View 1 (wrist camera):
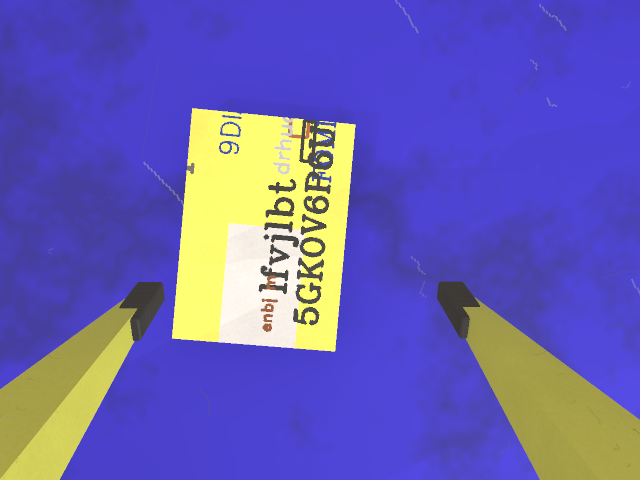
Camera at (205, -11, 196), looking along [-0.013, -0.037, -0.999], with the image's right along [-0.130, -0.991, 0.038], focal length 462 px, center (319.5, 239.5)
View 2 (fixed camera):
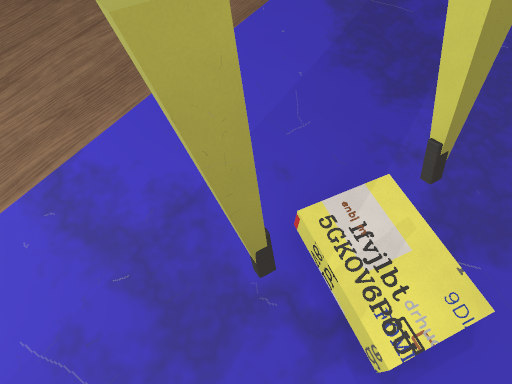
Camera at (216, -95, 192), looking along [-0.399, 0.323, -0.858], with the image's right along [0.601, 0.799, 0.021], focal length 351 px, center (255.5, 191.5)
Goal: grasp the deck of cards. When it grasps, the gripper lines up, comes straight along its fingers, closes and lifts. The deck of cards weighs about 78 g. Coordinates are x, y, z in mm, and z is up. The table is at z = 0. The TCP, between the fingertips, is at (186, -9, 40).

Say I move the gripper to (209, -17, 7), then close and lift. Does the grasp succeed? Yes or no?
No

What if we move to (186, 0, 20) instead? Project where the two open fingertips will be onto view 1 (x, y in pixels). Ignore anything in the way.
(157, 287) and (399, 287)

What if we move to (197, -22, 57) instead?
(187, 255) and (492, 255)

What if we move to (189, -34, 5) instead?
(251, 266) and (472, 266)

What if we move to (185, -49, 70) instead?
(279, 287) and (608, 286)

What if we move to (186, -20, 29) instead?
(206, 283) and (459, 282)

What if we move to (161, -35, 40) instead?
(254, 355) and (522, 352)
